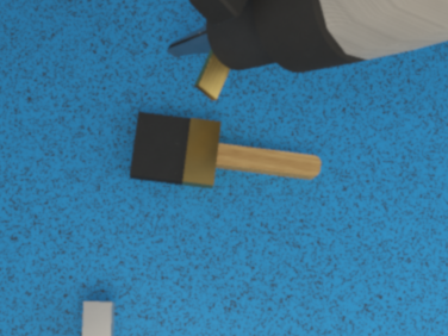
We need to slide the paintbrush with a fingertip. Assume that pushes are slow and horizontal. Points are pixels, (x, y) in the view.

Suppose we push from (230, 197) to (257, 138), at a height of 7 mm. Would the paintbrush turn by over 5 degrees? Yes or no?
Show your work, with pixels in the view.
In the view, it goes mostly up.
The center of mass is at (206, 154).
The push's line passes right of the center of mass.
Pushing up, right of the center of mass, turns it counterclockwise.
Answer: Yes
